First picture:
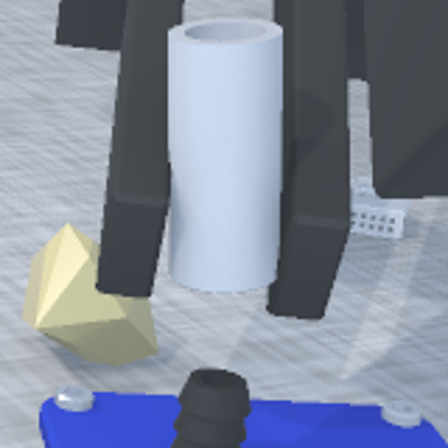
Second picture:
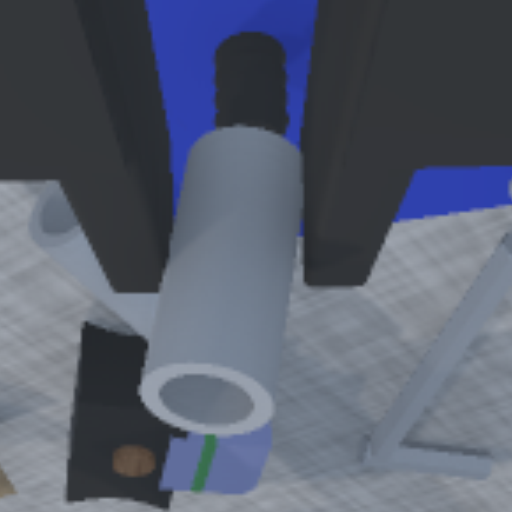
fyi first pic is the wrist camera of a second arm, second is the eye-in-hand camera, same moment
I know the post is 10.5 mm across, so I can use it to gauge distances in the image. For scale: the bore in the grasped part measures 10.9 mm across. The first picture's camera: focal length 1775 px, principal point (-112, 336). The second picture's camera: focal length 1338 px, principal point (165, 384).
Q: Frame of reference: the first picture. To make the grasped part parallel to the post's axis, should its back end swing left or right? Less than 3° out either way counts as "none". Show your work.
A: Leading end at (224, 274)
30 mm back along its center line: (225, 70)
If it were straight, that would be at (258, 70)
The difference has a component of 32.6 px left
At about 7.4 px/mm, that's 32.6 / 7.4 = 4.4 mm
Its back end leans asin(4.4 / 30) = 8° that way, so its leading end points right
Answer: Right
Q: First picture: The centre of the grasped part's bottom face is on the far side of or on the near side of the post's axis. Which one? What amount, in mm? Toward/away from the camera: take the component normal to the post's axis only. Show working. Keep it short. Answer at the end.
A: The first picture: leading end at (224, 274), post at (218, 380)
The second picture: leading end at (247, 166), post at (252, 141)
Let g be the gap along the axis, d the offset away from the first picture's camera, and s the offset to the right in the first picture
s ≈ -1.7 mm
In the first picture it looks 15.1 mm out along the axis: 0.92 g + 0.39 d = 15.1
In the second picture it looks 3.1 mm out along the axis: 0.73 g - 0.68 d + 0.08 s = 3.1
Solving: g = 12.7 mm, d = 8.8 mm
Answer: Far side, 8.8 mm
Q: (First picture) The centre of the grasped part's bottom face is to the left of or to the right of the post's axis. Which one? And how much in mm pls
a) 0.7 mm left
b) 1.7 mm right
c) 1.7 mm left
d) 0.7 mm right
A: c
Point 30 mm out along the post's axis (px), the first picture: (252, 179)
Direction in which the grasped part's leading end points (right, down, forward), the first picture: [0.07, 0.92, 0.39]
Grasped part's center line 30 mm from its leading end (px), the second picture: (213, 361)
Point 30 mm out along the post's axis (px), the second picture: (256, 317)
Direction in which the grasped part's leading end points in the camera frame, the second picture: [0.16, -0.84, 0.52]
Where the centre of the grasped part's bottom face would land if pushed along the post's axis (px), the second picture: (246, 95)
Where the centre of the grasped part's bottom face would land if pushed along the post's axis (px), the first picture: (210, 354)
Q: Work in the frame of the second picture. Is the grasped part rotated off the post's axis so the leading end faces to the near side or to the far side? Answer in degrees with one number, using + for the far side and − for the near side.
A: -1
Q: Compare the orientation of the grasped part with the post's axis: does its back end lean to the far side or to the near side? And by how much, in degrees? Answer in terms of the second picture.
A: Far side, 1°
